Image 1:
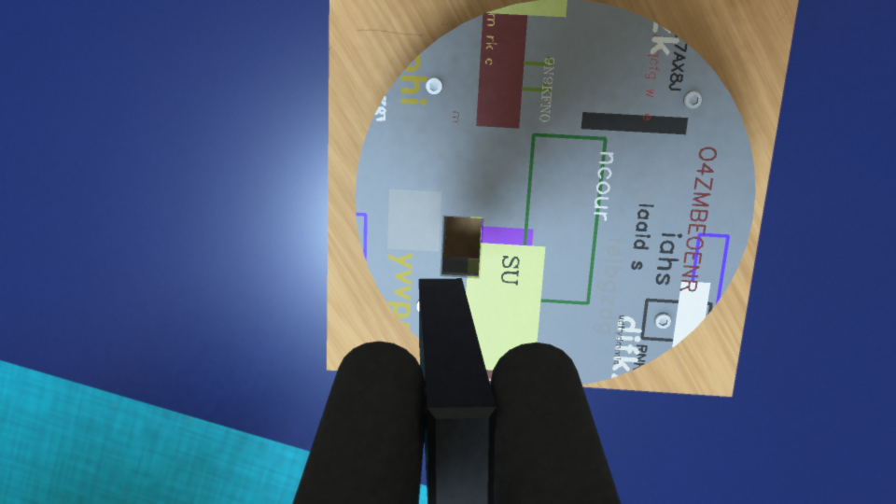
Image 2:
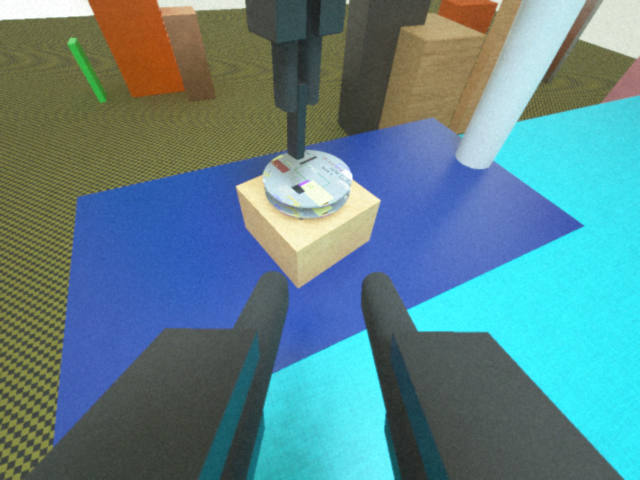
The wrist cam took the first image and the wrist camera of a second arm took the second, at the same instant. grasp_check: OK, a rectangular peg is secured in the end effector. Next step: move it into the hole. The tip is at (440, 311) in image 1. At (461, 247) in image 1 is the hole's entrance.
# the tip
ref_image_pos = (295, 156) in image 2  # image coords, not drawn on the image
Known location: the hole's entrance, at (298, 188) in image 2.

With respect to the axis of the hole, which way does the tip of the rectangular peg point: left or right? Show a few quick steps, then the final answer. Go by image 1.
Tip at (440, 311)
50 mm back along its center line: (455, 417)
If it were straight, that would be at (421, 435)
The difference has a component of 31.2 px right
At about 6.93 px/mm, that's 31.2 / 6.93 = 4.5 mm
Its rear end leans asin(4.5 / 50) = 5° that way, so its tip points left
So: left
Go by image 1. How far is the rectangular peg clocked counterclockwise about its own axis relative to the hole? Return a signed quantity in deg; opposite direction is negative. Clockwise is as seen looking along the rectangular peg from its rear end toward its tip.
3
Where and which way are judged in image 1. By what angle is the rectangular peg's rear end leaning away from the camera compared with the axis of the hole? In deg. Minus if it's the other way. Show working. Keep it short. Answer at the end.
If it were straight, the rectangular peg would be seen about 21° from end-on
It's seen about 18° from end-on
Its rear end leans 21 - 18 = 3° towards the camera, so its tip points away from the camera
So: -3
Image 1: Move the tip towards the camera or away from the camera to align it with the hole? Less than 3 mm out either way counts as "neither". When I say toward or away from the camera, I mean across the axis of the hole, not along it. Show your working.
Image 1: tip at (440, 311), hole at (461, 247)
Image 2: tip at (295, 156), hole at (298, 188)
Let g be the gap along the axis, d the offset away from image 1's camera, and s the offset to the right in image 1
s ≈ -3.0 mm
In image 1 it looks 13.5 mm out along the axis: 0.28 g + 0.96 d + 0.03 s = 13.5
In image 2 it looks 29.5 mm out along the axis: 0.76 g - 0.55 d + 0.34 s = 29.5
Solving: g = 41.6 mm, d = 2.0 mm
So: neither
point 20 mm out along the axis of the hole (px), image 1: (459, 271)
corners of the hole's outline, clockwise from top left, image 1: (444, 216), (482, 218), (478, 277), (441, 274)
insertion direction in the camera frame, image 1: [0.05, -0.29, 0.96]
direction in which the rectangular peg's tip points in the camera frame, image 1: [-0.05, -0.23, 0.97]
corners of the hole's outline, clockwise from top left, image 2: (290, 186), (297, 183), (306, 190), (299, 194)
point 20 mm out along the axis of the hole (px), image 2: (297, 173)
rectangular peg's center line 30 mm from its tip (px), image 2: (296, 124)
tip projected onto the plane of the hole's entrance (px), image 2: (296, 190)
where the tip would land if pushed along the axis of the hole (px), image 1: (448, 253)
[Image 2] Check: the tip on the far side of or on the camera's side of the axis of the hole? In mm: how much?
camera's side, 3.3 mm
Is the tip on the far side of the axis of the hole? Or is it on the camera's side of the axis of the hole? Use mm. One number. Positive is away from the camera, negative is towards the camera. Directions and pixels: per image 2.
-3.3
